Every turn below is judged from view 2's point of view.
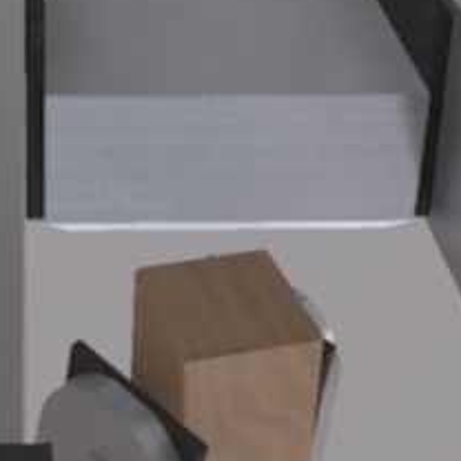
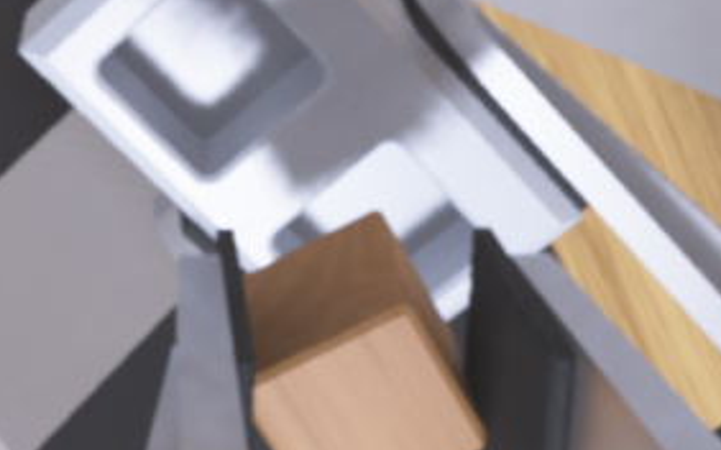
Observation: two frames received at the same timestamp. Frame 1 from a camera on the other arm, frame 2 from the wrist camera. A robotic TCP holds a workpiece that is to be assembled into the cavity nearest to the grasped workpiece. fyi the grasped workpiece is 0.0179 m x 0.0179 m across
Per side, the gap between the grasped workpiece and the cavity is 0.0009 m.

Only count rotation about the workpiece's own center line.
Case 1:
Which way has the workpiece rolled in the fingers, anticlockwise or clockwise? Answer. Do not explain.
Anticlockwise
